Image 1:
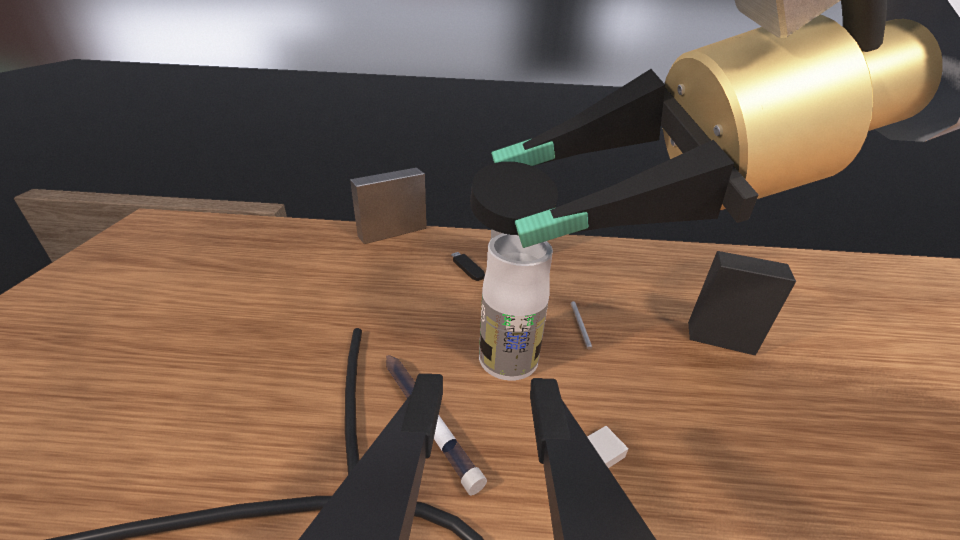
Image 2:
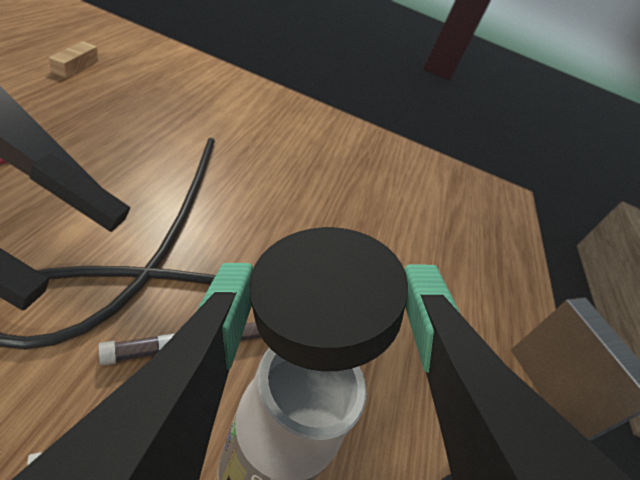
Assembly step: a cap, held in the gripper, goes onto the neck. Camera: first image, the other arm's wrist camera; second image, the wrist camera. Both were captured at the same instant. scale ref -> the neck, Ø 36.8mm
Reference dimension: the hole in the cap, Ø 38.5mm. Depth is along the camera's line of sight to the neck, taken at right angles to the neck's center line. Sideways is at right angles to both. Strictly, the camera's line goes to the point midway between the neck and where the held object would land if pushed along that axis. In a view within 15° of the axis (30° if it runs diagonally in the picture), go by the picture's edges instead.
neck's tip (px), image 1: (520, 246)
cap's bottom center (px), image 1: (511, 205)
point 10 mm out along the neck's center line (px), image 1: (522, 231)
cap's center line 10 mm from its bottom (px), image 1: (514, 190)
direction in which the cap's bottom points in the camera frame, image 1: [-0.09, 0.63, 0.77]
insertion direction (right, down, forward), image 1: [-0.04, 0.83, 0.55]
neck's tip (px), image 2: (313, 380)
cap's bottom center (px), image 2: (328, 304)
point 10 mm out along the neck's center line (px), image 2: (322, 365)
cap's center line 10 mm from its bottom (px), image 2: (328, 282)
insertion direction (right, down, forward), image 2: [-0.28, 0.69, 0.66]
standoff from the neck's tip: 28.4 mm
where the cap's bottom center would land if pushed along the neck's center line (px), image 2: (303, 354)
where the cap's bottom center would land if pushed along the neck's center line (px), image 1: (507, 251)

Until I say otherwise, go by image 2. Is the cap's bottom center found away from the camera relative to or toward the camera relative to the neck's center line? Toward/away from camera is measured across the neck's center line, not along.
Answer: away

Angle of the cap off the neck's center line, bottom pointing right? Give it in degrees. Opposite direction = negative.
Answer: 16

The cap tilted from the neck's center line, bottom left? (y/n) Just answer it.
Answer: no

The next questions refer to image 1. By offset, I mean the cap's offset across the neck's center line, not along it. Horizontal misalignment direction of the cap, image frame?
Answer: left

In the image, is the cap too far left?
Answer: Yes
